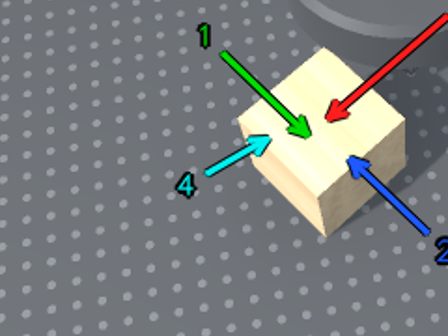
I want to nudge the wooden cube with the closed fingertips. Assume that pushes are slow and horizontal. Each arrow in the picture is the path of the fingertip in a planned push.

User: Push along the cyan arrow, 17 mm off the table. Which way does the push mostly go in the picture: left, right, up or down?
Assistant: right

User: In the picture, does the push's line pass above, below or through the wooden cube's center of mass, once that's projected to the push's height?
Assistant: Above it

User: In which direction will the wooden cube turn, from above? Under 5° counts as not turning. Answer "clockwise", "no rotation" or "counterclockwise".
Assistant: clockwise
